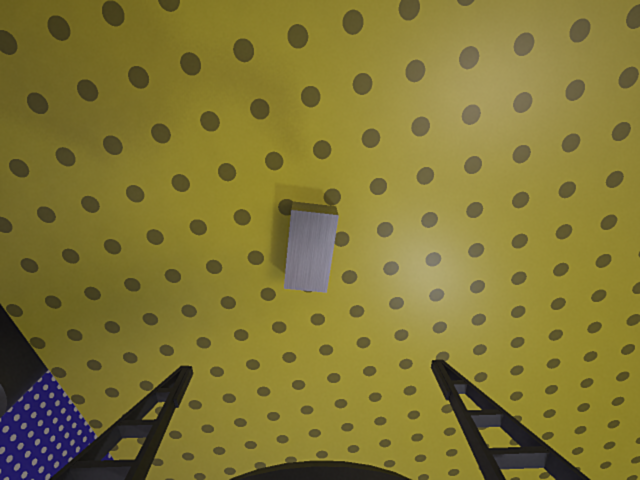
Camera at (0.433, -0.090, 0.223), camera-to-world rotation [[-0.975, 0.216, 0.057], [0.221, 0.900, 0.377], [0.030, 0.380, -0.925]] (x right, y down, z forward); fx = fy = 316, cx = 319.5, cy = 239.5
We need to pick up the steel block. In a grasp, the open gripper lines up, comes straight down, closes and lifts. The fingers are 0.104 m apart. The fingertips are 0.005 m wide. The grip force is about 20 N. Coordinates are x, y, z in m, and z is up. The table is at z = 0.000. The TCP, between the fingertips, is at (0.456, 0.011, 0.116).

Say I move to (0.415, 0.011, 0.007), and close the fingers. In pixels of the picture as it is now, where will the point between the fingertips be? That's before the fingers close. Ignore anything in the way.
(364, 246)

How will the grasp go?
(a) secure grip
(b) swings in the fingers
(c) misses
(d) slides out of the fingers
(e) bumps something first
e
